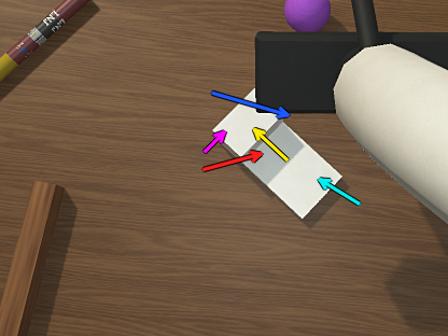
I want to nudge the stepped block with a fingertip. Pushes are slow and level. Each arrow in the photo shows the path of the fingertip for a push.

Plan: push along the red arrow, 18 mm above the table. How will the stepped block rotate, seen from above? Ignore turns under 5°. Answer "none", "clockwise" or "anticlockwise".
anticlockwise
